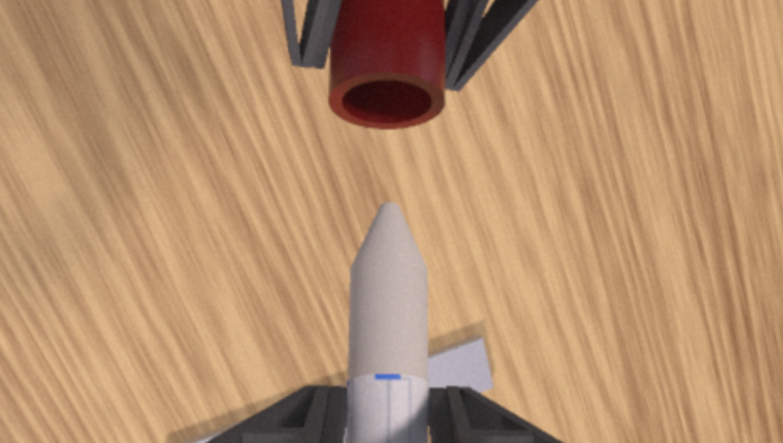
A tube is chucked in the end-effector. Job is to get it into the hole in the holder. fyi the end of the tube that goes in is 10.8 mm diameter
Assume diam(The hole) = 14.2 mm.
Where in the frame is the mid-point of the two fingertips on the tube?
(387, 402)
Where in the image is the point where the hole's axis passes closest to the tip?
(385, 223)
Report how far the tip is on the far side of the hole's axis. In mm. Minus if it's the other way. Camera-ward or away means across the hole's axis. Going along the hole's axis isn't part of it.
-6.9
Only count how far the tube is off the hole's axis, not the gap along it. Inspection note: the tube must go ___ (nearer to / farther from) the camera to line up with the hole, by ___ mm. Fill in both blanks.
Farther from, 6.9 mm
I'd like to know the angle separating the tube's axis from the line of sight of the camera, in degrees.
66°
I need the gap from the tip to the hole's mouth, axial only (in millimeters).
20.1 mm
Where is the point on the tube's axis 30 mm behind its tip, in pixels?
(387, 415)
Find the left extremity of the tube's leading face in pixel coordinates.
(380, 206)
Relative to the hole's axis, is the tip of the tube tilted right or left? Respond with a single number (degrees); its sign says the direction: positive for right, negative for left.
0
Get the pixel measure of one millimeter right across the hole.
6.4
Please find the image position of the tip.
(389, 206)
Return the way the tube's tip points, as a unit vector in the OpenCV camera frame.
[0.02, -0.94, 0.33]
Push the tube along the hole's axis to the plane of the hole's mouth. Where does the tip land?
(390, 80)
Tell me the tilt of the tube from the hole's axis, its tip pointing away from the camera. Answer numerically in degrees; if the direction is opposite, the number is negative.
3
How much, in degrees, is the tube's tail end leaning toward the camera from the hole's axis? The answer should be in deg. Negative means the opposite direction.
3
